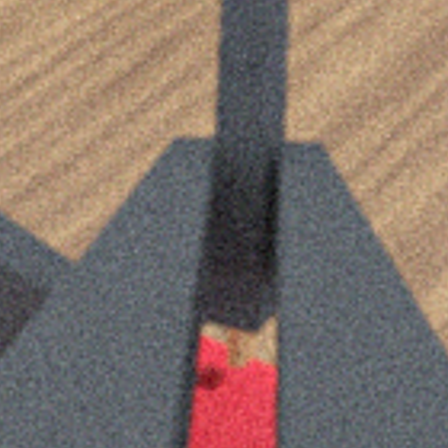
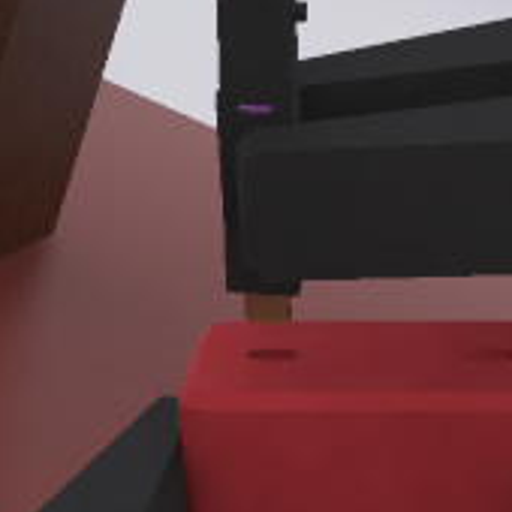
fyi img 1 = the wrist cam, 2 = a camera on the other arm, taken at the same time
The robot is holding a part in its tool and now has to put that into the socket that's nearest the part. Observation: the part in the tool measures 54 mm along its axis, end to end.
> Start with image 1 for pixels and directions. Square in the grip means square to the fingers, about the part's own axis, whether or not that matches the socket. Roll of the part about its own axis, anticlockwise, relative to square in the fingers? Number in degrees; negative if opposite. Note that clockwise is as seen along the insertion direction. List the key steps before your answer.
Across its tip, its midline runs from (232, 356) to (250, 360)
Square in the fingers, that would run from (231, 358) to (251, 358)
So it's rolled about 19° clockwise
Answer: -19

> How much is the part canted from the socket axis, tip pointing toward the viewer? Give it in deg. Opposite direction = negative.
0

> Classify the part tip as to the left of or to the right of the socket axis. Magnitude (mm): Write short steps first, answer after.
Tip at (241, 358), socket at (210, 376)
Gap along the axis ≈ 3.0 mm
Pushed straight in, it lands at (232, 382)
Its miss has a component of 23.0 px to the right
Scale that way ≈ 9.81 px/mm
Offset = 23.0 / 9.81 = 2.3 mm
Answer: 2.3 mm right

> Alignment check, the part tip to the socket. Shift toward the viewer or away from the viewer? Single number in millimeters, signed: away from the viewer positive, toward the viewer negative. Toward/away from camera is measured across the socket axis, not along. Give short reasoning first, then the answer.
Image 1: tip at (241, 358), socket at (210, 376)
Image 2: tip at (268, 317), socket at (274, 353)
Let g be the gap along the axis, d the offset away from image 1's camera, and s the offset to the right in image 1
s ≈ 2.3 mm
In image 1 it looks 2.8 mm out along the axis: 0.87 g + 0.5 d = 2.8
In image 2 it looks -0.5 mm across the axis (right is positive): -1.0 d - 0.06 s = -0.5
Solving: g = 3.0 mm, d = 0.4 mm
Answer: -0.4

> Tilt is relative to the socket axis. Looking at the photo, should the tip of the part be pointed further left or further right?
It should be pointed further left.

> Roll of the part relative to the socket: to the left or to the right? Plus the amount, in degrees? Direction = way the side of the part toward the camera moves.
3 degrees left

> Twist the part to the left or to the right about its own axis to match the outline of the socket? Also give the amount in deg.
3 degrees right
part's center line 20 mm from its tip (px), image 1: (248, 173)
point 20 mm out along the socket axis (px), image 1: (271, 206)
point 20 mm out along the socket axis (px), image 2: (265, 154)
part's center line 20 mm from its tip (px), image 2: (261, 139)
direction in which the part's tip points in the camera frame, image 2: [-0.04, 0.75, 0.66]
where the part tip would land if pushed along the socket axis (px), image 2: (269, 345)

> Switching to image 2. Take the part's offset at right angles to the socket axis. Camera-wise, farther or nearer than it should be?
Farther
